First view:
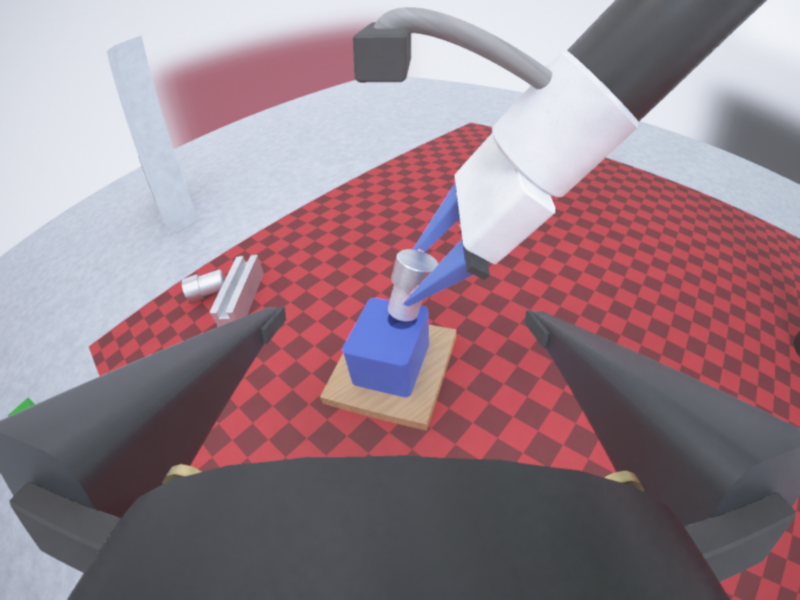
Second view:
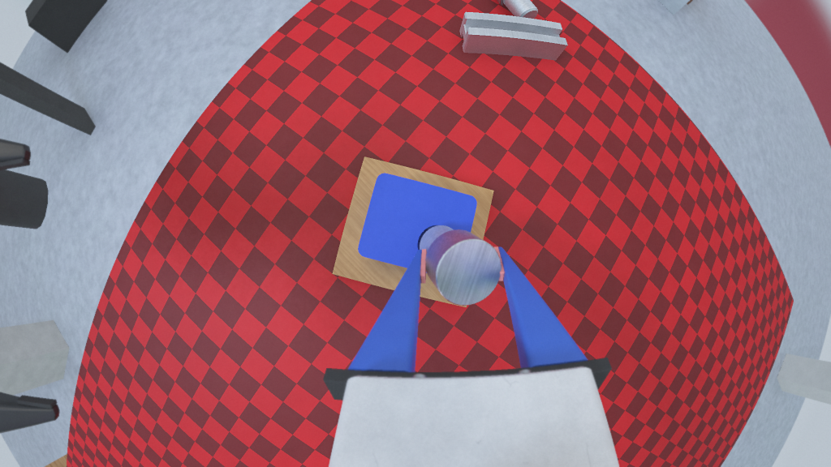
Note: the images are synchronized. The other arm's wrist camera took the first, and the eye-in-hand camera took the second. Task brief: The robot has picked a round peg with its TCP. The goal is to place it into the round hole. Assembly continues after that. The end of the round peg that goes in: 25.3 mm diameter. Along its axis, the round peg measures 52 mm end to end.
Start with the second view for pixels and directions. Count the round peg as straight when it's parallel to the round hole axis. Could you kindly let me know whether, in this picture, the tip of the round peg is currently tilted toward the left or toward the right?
The tip is tilted toward the left.
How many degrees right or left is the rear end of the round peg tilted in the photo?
9° right.
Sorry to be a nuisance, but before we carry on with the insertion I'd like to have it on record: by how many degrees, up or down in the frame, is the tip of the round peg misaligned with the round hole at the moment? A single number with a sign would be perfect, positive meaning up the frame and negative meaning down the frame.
+17°
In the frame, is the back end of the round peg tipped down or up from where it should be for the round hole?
down
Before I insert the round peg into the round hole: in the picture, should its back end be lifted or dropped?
Lifted
